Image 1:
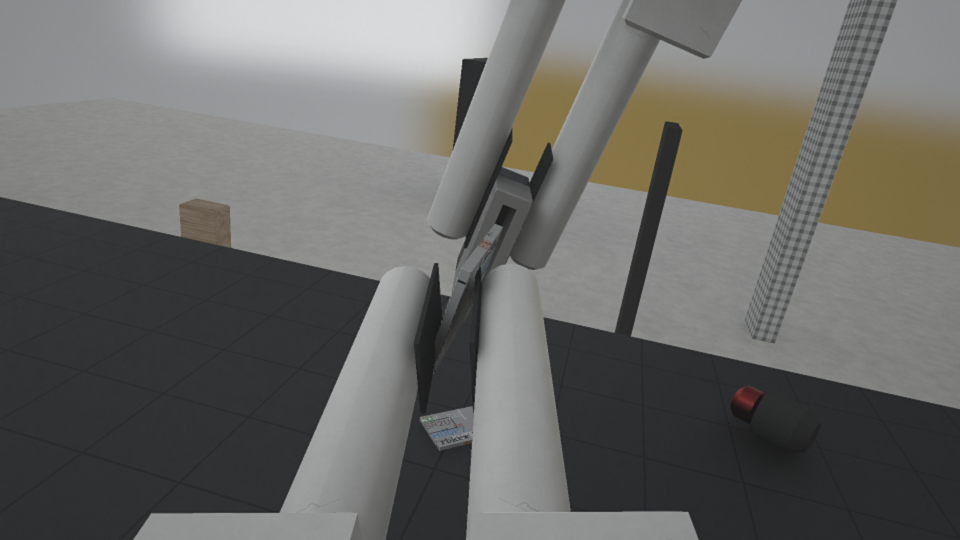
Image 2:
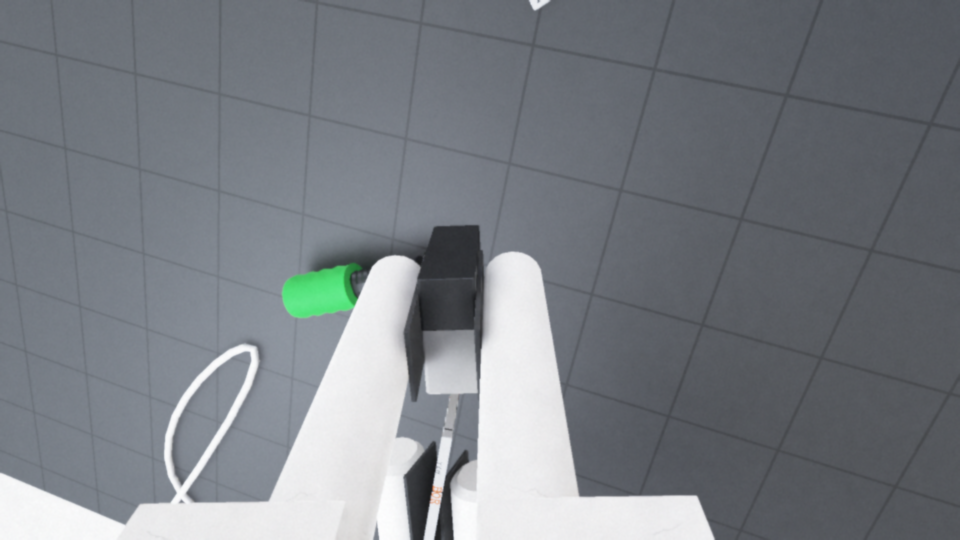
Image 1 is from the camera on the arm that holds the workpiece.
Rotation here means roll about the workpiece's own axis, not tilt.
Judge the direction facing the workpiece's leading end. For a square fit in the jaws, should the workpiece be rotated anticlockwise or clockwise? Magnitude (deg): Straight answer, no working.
clockwise, 22°
